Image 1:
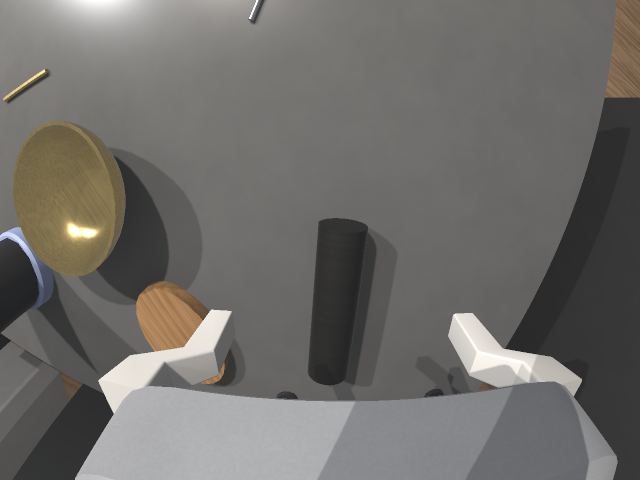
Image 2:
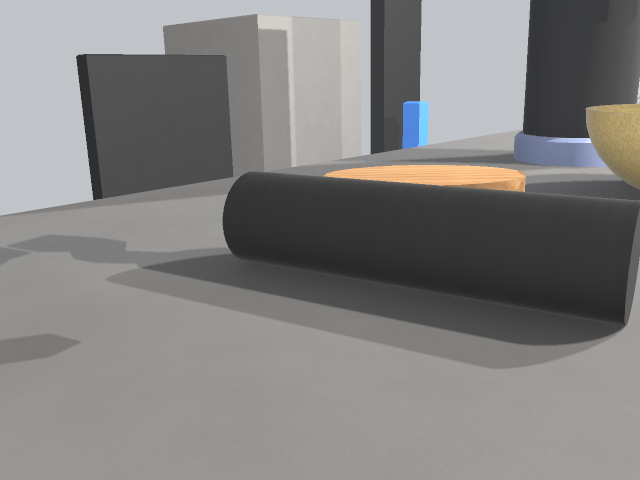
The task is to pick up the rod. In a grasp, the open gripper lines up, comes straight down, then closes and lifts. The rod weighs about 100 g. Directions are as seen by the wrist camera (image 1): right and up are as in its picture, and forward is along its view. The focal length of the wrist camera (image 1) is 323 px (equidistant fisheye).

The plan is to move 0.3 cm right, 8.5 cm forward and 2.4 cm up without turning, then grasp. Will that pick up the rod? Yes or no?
No
